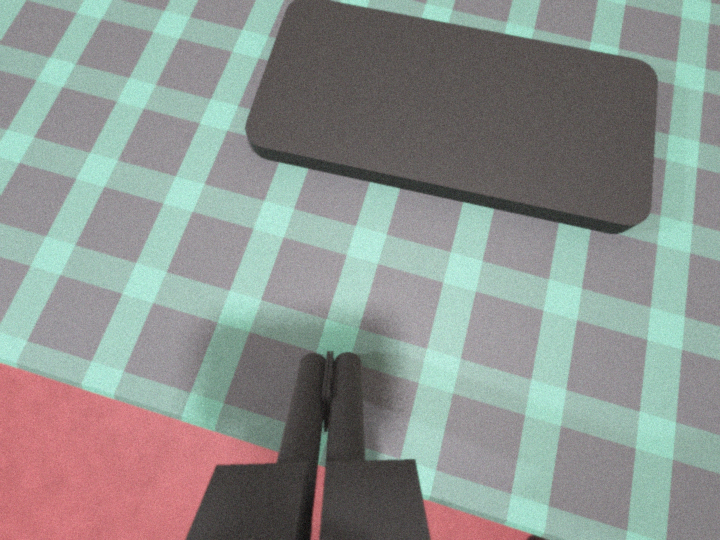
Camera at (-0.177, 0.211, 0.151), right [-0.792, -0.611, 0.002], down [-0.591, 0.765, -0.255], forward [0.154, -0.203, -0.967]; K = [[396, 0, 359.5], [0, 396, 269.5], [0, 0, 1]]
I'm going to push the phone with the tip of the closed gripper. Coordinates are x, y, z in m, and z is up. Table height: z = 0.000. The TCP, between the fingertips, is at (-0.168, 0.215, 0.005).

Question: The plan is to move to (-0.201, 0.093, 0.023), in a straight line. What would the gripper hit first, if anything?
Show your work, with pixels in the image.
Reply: Path of the gripper's tip: (331, 366) to (611, 149)
Height above the table: 0.005 m to 0.023 m
Nothing is in the way.
Answer: Nothing
